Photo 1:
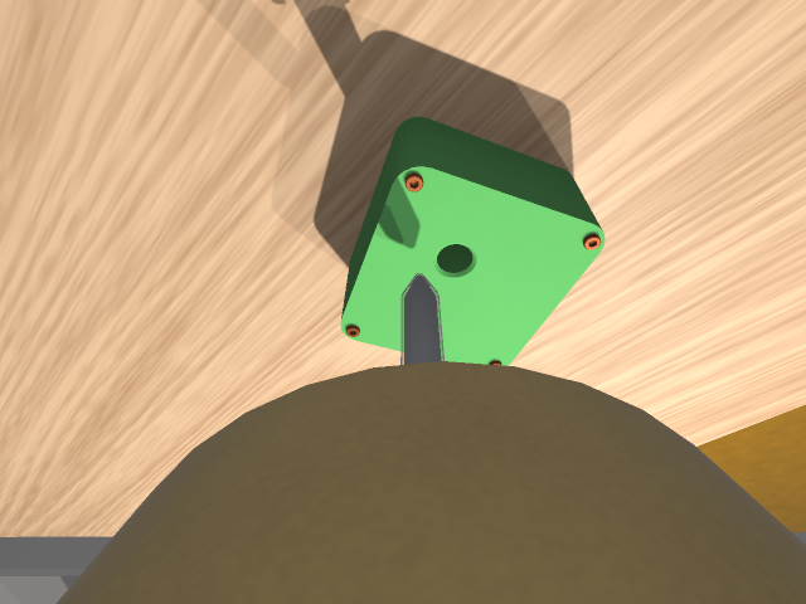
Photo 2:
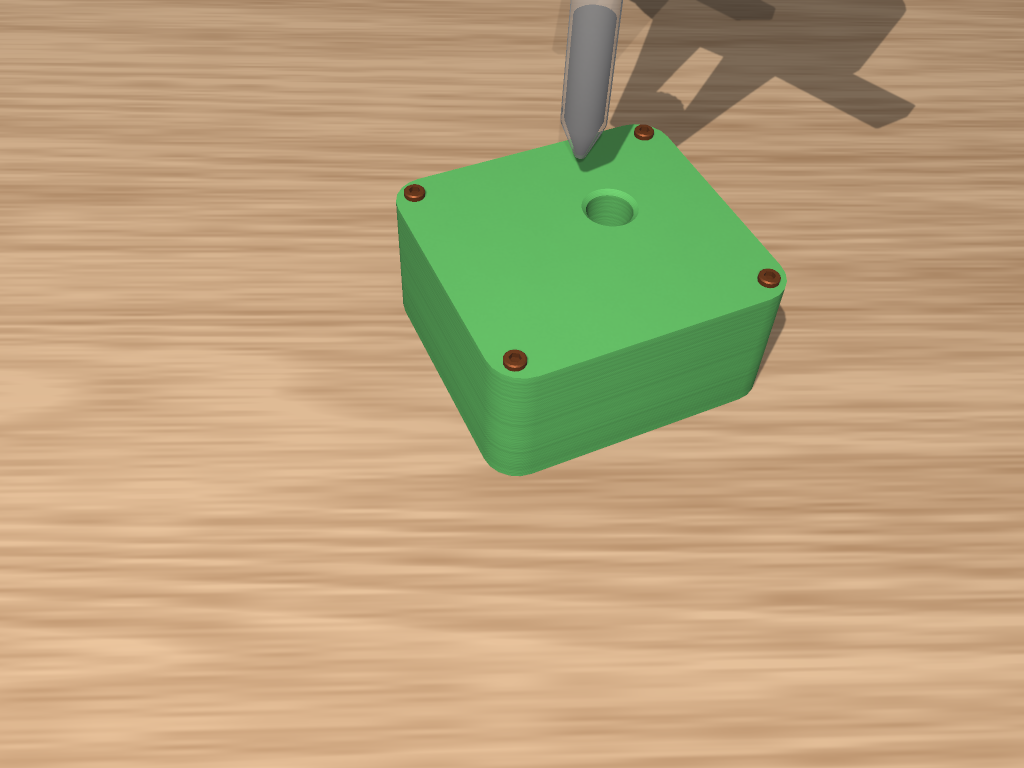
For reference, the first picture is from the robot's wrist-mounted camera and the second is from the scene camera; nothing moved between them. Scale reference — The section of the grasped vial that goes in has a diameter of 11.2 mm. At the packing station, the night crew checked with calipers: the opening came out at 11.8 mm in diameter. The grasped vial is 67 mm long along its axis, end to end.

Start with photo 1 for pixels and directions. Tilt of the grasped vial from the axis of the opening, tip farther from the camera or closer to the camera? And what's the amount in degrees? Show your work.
If it were straight, the grasped vial would be seen about 40° from end-on
It's seen about 39° from end-on
Its rear end leans 40 - 39 = 1° closer to the camera, so its tip points farther from the camera
Answer: Farther, 1 degree
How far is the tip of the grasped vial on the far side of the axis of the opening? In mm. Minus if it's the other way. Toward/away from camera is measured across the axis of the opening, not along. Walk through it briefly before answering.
Photo 1: tip at (419, 276), opening at (455, 261)
Photo 2: tip at (580, 155), opening at (610, 207)
Let g be the gap along the axis, d the offset away from photo 1's camera, and s the offset to the right in photo 1
s ≈ -11.7 mm
In photo 1 it looks 3.2 mm out along the axis: 0.62 g + 0.78 d + 0.05 s = 3.2
In photo 2 it looks 11.6 mm out along the axis: 0.77 g - 0.55 d - 0.33 s = 11.6
Solving: g = 8.6 mm, d = -2.0 mm
Answer: -2.0
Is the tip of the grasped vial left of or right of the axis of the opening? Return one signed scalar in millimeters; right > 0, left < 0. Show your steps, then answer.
Tip at (419, 276), opening at (455, 261)
Gap along the axis ≈ 8.7 mm
Pushed straight in, it lands at (418, 259)
Its miss has a component of 36.0 px left
Scale that way ≈ 3.09 px/mm
Offset = 36.0 / 3.09 = 11.7 mm
Answer: -11.7
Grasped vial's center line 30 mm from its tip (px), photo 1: (422, 349)
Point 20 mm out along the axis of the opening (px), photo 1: (460, 302)
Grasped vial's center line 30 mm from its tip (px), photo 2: (591, 46)
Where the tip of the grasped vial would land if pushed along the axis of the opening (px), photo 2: (577, 183)
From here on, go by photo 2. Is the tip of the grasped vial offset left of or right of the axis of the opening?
Left
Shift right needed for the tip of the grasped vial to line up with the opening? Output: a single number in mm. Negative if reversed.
8.8
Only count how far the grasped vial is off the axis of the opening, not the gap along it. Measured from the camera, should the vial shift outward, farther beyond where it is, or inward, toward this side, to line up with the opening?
Inward
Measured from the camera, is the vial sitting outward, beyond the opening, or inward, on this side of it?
Outward
